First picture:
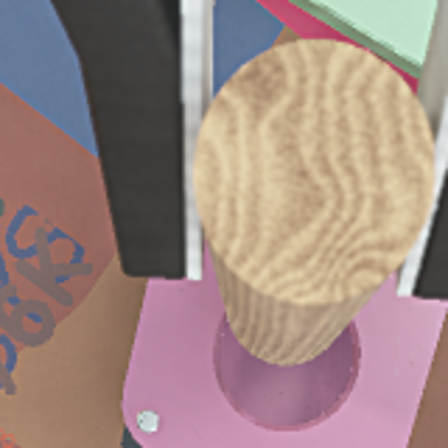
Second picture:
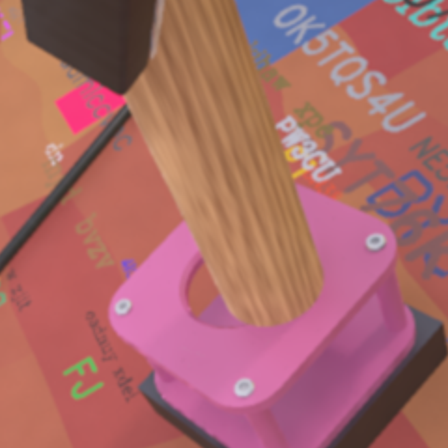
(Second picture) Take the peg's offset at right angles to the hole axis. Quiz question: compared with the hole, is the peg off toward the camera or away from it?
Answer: Toward it
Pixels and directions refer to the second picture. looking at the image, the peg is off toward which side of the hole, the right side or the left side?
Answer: the right side
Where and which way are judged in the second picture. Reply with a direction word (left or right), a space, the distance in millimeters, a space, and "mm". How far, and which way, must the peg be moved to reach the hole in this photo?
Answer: left 6 mm
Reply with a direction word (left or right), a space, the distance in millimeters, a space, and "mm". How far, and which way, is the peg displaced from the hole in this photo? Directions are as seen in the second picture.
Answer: right 6 mm
